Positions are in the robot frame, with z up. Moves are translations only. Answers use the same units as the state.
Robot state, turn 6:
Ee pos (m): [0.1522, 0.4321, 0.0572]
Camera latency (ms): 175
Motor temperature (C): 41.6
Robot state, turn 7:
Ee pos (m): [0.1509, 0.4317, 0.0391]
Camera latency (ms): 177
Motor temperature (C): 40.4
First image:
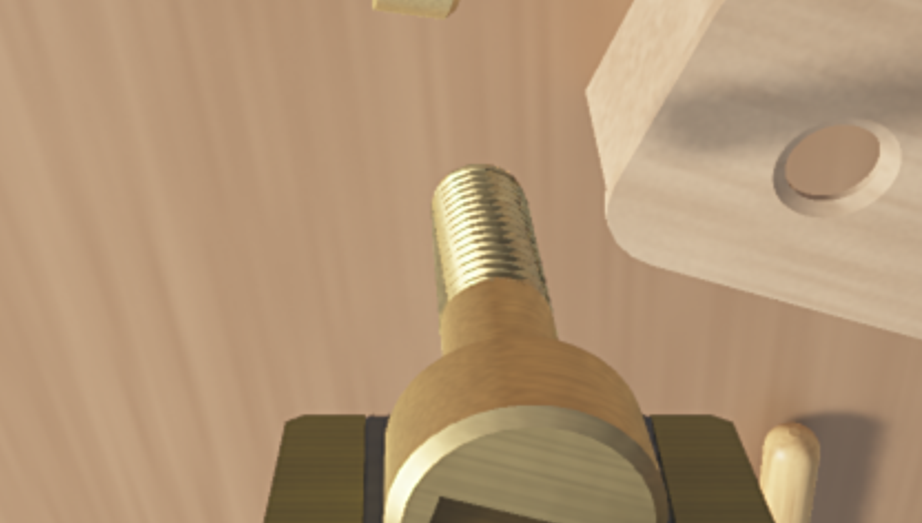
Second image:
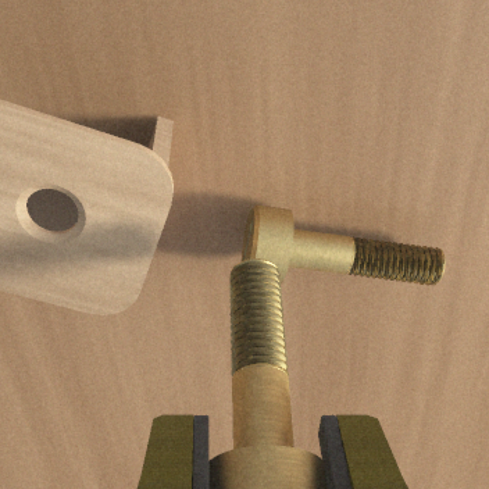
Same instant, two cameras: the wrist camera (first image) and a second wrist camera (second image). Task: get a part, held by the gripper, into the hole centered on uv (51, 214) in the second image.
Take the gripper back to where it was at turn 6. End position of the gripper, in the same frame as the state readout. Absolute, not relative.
[0.1522, 0.4321, 0.0572]
